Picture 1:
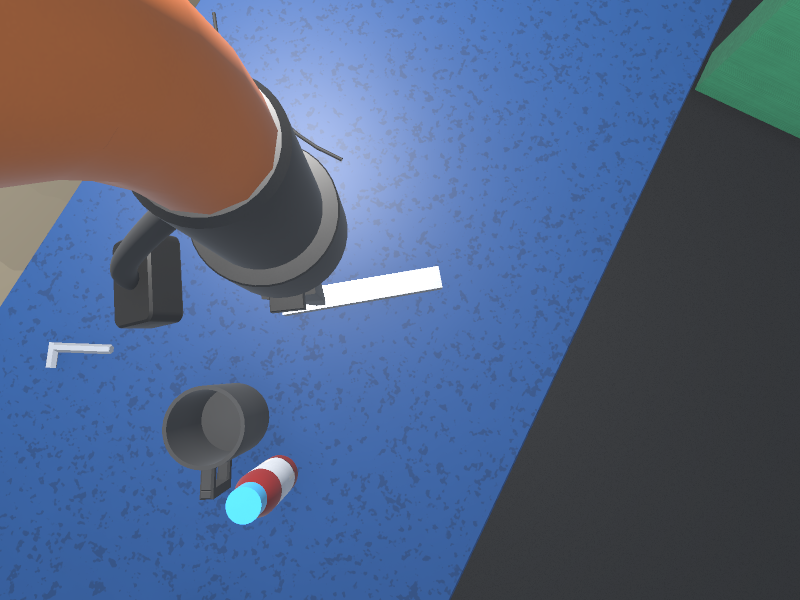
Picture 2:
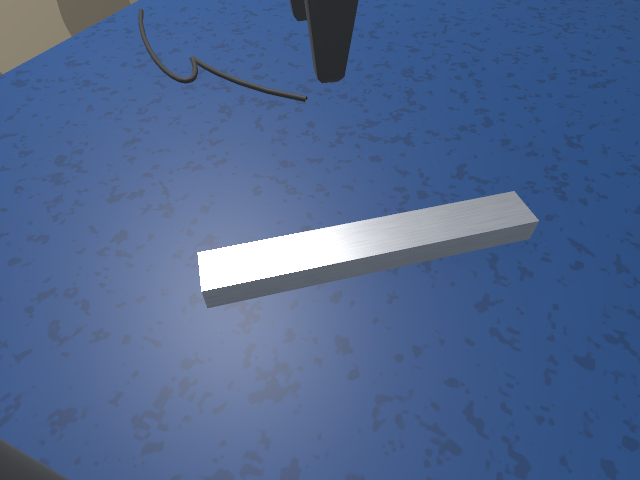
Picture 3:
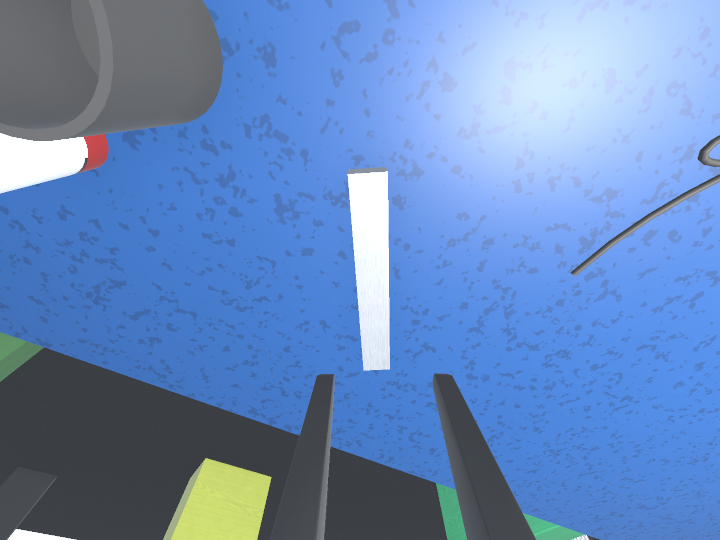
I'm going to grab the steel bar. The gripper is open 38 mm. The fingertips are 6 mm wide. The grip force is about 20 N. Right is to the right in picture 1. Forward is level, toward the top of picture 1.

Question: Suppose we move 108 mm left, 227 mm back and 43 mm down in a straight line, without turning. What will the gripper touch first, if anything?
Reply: The bottle
